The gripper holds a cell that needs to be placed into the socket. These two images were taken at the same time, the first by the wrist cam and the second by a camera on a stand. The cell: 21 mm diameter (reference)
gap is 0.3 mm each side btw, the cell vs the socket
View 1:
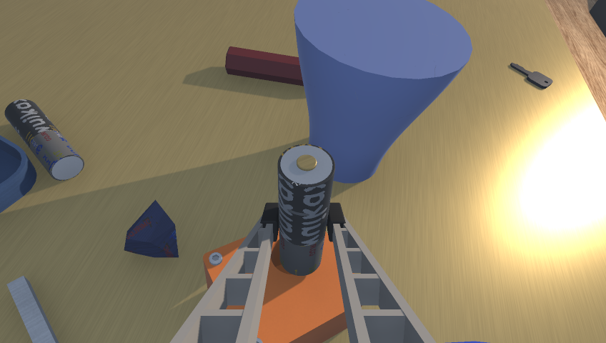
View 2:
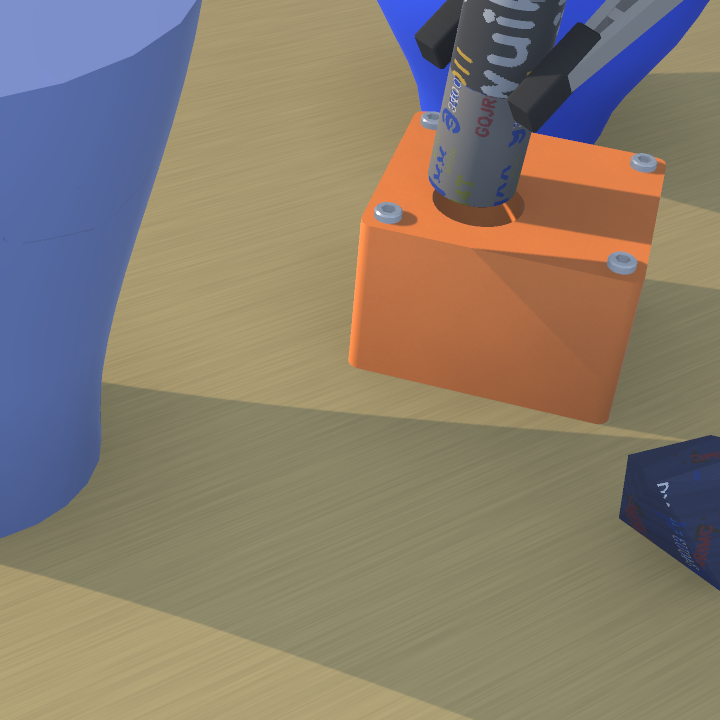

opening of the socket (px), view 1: (291, 254)
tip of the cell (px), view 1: (300, 256)
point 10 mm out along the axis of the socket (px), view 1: (293, 244)
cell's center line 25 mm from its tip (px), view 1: (302, 230)
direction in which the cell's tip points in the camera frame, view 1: [-0.04, 0.65, 0.76]
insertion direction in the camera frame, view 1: [-0.13, 0.64, 0.75]
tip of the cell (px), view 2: (471, 181)
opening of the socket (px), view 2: (478, 201)
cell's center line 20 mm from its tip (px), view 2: (489, 108)
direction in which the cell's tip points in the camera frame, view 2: [-0.14, 0.72, 0.68]
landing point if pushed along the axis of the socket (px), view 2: (470, 190)
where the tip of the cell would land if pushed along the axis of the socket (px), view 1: (300, 259)
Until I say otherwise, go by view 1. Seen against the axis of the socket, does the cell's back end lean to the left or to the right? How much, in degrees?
5.2° left
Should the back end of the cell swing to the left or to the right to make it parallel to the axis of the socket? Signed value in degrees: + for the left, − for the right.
-5.2
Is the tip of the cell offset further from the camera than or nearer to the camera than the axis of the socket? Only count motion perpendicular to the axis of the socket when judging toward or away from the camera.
nearer
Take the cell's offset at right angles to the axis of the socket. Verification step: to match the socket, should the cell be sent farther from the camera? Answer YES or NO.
YES
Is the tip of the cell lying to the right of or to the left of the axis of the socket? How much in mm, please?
4.7 mm right
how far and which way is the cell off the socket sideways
4.7 mm right
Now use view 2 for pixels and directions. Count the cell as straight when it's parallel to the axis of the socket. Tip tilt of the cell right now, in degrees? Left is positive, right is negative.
+4.1°
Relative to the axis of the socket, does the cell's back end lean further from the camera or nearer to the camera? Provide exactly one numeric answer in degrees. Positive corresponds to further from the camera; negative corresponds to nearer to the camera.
-3.3
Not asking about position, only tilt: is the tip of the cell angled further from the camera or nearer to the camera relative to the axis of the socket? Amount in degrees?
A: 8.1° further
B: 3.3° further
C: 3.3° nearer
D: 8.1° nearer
B
